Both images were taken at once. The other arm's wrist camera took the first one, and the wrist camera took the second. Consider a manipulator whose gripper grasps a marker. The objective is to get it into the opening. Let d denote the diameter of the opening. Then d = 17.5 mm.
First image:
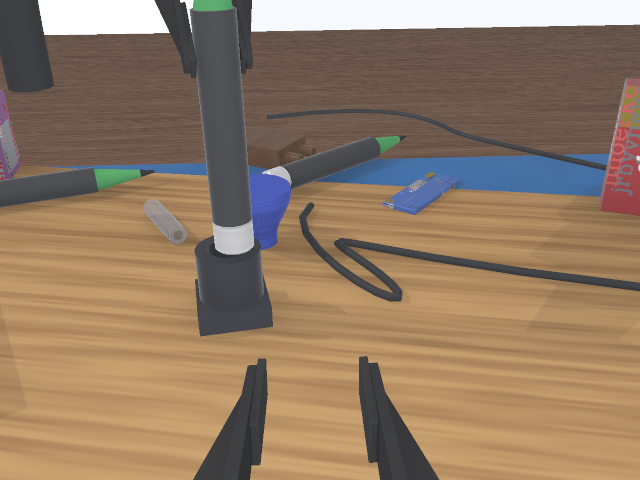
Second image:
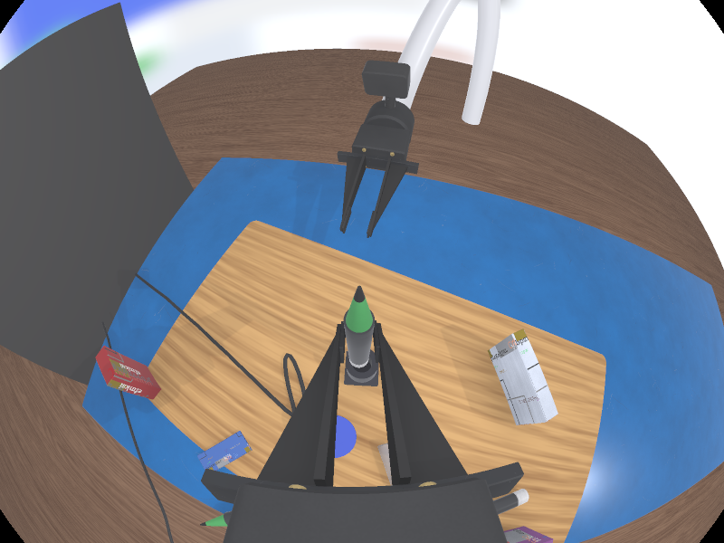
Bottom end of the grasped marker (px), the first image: (234, 247)
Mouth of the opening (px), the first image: (227, 248)
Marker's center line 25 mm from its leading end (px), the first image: (230, 193)
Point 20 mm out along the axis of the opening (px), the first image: (224, 206)
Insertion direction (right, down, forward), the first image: [0.01, 0.89, 0.47]
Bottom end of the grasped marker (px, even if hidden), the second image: (358, 358)
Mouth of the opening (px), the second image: (362, 362)
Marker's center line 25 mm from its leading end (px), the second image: (359, 351)
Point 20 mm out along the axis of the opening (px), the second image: (362, 357)
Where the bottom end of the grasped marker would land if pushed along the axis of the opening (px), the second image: (358, 359)
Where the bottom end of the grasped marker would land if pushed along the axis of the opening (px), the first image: (235, 250)
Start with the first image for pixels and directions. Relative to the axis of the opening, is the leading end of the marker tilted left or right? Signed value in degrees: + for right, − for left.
0
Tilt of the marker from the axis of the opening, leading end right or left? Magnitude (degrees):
0°
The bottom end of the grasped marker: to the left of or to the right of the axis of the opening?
Right
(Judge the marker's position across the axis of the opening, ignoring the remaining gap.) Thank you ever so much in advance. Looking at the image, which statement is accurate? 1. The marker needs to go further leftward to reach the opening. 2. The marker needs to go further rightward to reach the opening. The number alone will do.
1
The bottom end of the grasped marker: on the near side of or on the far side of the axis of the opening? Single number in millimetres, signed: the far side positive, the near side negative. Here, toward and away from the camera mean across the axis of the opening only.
-3.1
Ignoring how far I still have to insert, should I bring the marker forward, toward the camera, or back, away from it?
I should bring it back.
